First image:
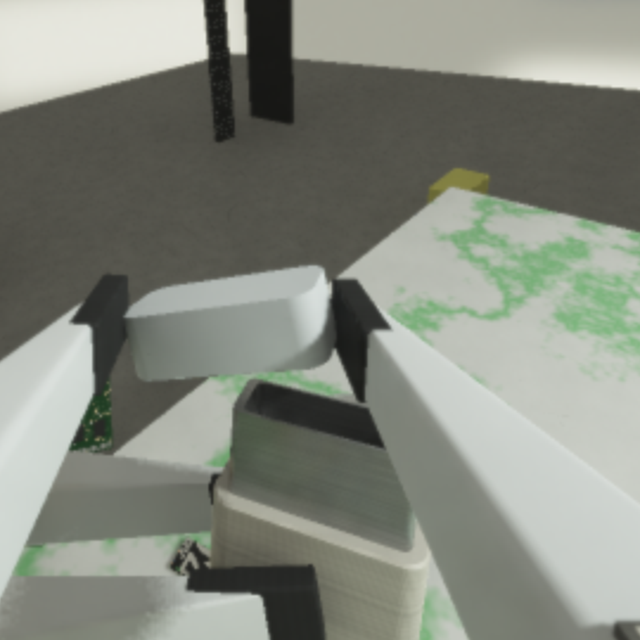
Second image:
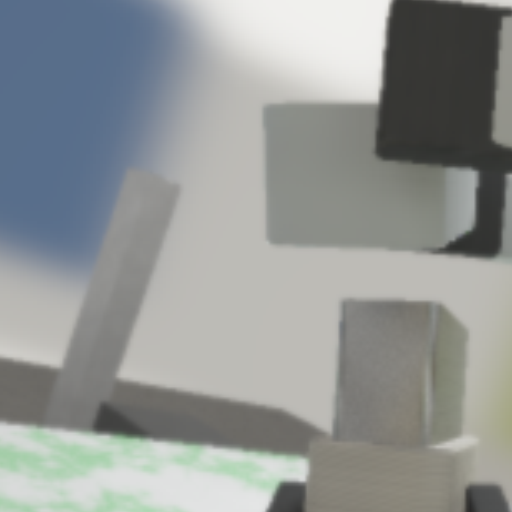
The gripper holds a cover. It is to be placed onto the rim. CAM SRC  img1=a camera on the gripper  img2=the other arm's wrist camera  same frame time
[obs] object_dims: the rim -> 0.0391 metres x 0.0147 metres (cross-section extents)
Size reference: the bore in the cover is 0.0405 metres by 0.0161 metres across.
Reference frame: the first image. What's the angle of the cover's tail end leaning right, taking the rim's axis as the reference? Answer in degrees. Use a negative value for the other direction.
-17.5
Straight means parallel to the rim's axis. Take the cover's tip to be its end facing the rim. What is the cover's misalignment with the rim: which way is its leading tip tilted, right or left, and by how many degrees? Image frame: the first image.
Right, 17.5 degrees
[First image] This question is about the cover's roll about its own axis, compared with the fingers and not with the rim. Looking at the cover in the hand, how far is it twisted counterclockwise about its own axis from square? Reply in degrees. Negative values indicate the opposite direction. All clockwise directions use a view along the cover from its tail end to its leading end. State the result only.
-18.6
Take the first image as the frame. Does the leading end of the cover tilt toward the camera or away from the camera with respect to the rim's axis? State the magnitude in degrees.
toward, 2.3 degrees
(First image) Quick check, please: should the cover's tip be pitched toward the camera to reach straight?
No
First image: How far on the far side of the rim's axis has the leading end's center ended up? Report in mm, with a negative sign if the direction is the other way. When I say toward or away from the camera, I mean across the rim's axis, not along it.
4.6
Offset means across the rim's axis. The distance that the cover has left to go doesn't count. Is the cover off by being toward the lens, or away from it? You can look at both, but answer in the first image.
Away from the lens, 4.6 mm.
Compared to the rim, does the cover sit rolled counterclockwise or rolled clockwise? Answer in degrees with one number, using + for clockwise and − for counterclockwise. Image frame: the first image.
-1.3
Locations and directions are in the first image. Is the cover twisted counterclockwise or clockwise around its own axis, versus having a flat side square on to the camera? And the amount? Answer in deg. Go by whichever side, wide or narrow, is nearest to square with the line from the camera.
clockwise, 23.7 degrees
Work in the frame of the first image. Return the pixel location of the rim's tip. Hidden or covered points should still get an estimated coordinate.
x=326, y=414
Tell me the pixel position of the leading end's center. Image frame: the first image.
x=236, y=353
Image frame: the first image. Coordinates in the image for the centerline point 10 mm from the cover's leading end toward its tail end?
x=226, y=312
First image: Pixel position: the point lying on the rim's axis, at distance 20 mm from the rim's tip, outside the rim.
x=334, y=327
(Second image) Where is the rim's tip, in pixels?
x=413, y=317
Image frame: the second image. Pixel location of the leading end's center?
x=386, y=234
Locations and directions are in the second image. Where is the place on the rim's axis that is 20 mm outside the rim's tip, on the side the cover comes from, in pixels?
x=420, y=199
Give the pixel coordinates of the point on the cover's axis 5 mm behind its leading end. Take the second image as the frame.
x=387, y=197
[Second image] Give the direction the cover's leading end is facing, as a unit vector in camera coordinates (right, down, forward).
[-0.01, 0.97, 0.25]
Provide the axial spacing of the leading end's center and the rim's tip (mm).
8.9 mm
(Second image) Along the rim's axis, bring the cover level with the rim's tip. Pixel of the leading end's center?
x=382, y=297
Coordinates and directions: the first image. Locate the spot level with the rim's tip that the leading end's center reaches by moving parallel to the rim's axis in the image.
x=234, y=389
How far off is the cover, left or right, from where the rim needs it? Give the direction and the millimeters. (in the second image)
4.9 mm left
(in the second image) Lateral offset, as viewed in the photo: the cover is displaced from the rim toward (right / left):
Left
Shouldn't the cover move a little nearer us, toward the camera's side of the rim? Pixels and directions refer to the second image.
No
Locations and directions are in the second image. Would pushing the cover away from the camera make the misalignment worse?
No
